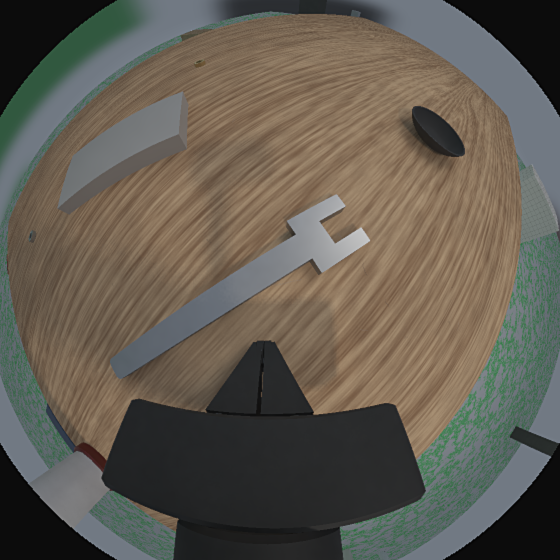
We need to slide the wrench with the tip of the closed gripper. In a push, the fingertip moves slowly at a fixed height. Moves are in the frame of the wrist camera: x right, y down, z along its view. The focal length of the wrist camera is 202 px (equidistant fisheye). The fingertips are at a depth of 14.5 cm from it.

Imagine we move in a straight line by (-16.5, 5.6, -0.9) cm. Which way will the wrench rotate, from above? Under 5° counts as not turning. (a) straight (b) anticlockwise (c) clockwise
a

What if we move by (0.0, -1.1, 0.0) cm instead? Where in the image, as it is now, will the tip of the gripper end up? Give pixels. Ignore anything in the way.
(263, 330)

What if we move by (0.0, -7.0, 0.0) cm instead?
(263, 250)

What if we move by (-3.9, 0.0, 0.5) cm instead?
(215, 340)
